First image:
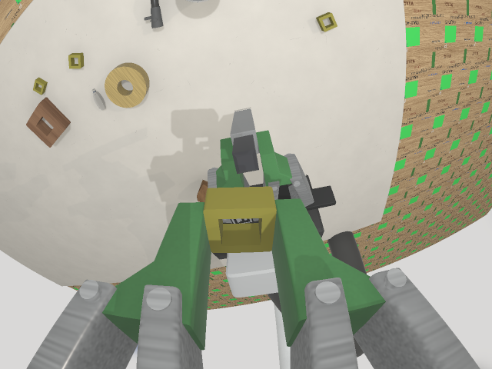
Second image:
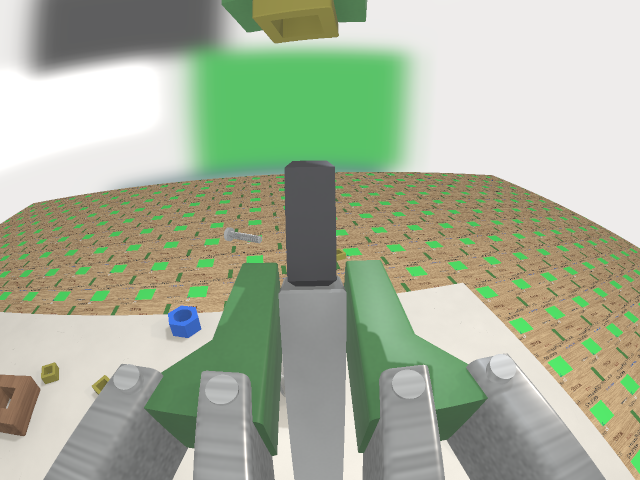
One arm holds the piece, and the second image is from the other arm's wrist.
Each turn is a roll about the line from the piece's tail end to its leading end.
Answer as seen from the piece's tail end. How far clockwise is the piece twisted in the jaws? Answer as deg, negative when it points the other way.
0
